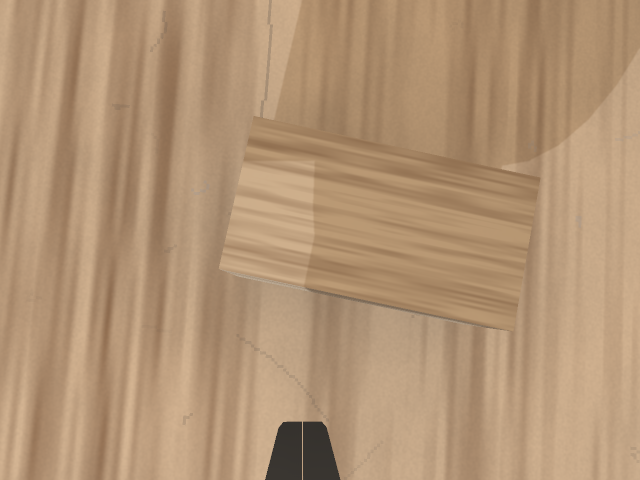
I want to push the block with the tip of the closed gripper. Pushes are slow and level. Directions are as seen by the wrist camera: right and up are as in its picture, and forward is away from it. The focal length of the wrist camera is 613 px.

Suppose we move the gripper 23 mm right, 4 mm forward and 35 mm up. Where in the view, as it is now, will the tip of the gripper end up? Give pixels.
(419, 245)

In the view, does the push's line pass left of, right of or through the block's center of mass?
Right of it

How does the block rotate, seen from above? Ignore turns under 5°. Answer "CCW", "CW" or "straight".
CCW

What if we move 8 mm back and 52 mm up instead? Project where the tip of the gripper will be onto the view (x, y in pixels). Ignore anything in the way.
(301, 152)

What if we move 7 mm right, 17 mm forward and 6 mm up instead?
(334, 375)
